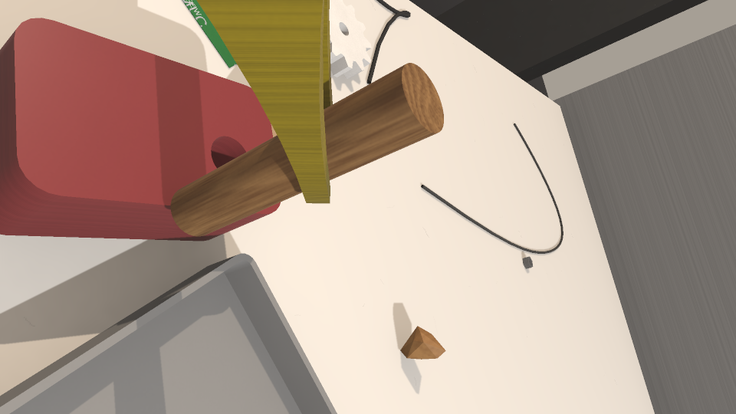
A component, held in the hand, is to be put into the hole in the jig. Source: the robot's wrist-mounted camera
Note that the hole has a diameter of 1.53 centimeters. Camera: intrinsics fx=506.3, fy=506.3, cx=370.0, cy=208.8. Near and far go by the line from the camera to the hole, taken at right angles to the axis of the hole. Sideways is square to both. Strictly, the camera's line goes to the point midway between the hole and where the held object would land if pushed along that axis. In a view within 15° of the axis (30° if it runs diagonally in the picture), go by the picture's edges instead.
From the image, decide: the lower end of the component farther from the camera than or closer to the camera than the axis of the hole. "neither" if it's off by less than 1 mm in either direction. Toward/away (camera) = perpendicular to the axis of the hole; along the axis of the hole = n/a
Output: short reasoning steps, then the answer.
Tip at x=194, y=211, hole at x=230, y=157
Gap along the axis ≈ 3.7 mm
Pushed straight in, it lands at x=187, y=214
Its miss has a component of 66.3 px closer to the camera
Scale that way ≈ 2.5 px/mm
Offset = 66.3 / 2.5 = 26.5 mm
So: Closer
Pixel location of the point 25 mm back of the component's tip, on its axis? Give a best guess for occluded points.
x=249, y=183
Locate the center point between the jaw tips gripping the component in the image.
x=321, y=165
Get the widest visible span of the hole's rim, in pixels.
47
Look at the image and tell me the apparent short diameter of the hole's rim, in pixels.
33
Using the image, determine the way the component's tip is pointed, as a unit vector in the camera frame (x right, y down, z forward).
[-0.77, 0.29, 0.56]
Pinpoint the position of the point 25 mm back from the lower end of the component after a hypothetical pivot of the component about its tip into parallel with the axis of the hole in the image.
x=249, y=183
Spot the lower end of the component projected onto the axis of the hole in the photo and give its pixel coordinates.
x=237, y=153
